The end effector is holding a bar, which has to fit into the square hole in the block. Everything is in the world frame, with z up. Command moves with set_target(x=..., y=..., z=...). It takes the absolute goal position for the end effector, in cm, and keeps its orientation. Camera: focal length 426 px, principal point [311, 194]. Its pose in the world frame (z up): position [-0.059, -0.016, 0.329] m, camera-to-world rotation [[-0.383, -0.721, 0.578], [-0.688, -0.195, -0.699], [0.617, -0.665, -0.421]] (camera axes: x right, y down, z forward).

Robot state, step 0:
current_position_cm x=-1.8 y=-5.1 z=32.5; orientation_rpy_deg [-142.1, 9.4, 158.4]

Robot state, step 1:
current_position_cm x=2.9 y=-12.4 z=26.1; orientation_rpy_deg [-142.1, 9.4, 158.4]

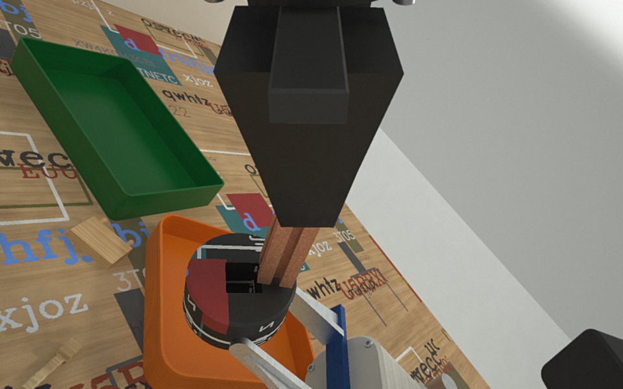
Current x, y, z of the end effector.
x=2.9 y=-12.4 z=26.1
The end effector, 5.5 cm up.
set_target(x=2.9, y=-12.4, z=31.6)
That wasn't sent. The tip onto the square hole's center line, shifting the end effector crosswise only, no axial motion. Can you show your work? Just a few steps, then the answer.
Now at x=2.9 y=-12.4 z=26.1
Move by x=0.3 y=1.2 z=-0.5
x: 2.9 + 0.3 = 3.2
y: -12.4 + 1.2 = -11.2
z: 26.1 - 0.5 = 25.6
=> set_target(x=3.2, y=-11.2, z=25.6)
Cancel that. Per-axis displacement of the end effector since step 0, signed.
x=4.7 y=-7.3 z=-6.4
